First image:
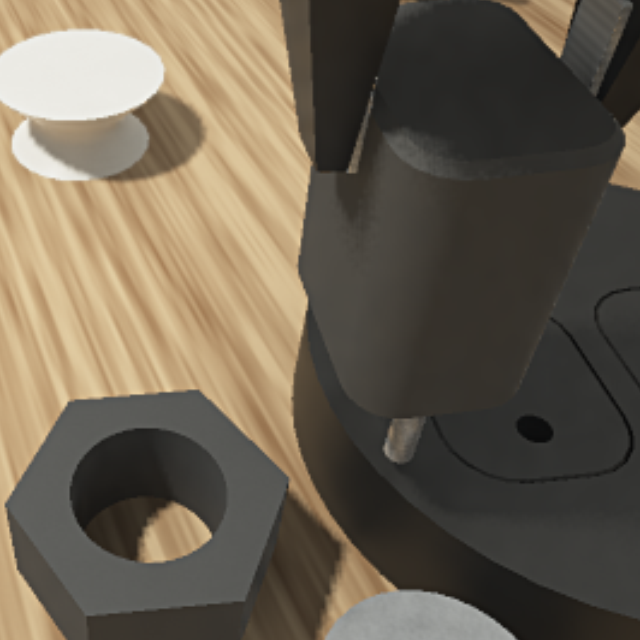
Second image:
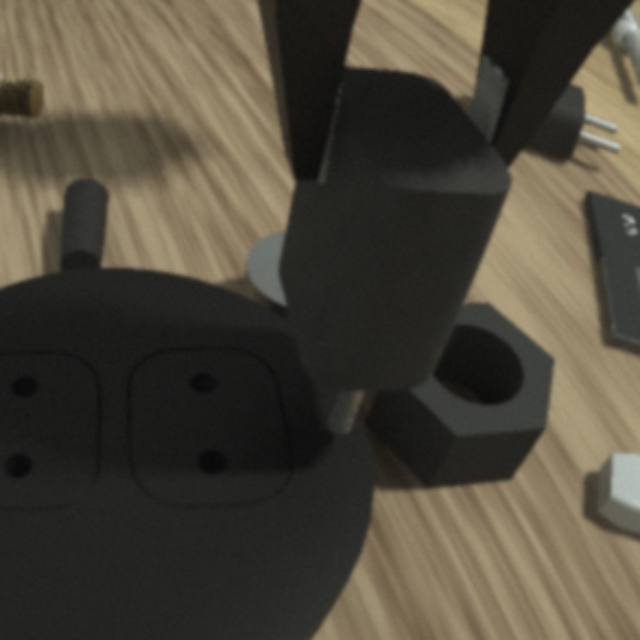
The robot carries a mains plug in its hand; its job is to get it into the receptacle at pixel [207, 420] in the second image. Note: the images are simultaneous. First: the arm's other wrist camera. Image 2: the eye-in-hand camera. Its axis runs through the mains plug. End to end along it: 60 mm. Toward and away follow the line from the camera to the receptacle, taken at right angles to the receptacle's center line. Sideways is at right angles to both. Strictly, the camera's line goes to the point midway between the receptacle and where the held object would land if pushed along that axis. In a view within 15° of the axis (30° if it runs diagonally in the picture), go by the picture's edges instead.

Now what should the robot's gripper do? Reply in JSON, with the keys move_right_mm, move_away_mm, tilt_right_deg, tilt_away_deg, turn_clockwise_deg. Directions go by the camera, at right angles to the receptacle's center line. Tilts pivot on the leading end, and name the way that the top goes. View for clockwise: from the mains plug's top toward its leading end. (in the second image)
{"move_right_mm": -21.8, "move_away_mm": -11.6, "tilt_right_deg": -2, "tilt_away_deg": -1, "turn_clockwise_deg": 0}

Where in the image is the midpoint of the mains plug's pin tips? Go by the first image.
x=378, y=403

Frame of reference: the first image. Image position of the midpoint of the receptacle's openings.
x=508, y=383

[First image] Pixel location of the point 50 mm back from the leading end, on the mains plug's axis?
x=446, y=144

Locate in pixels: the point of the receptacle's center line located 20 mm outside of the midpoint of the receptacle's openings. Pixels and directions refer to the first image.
x=548, y=297

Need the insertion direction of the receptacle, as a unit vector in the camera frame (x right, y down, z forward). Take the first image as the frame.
[0.03, 0.71, 0.70]

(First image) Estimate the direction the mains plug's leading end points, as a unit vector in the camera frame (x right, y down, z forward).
[0.06, 0.70, 0.71]

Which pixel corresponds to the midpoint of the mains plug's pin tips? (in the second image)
x=328, y=388

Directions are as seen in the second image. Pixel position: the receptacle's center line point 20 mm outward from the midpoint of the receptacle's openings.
x=216, y=350

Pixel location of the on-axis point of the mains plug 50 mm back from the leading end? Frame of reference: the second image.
x=395, y=173

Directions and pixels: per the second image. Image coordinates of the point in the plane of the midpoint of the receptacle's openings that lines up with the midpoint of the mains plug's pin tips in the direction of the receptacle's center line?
x=325, y=399

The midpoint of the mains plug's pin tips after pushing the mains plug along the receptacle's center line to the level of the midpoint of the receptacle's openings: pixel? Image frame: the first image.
x=373, y=417

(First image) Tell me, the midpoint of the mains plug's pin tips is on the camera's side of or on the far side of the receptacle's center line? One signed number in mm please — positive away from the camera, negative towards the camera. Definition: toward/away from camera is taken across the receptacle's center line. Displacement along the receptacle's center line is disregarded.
-17.6

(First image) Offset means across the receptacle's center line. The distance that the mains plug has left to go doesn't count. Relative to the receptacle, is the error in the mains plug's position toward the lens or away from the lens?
Toward the lens
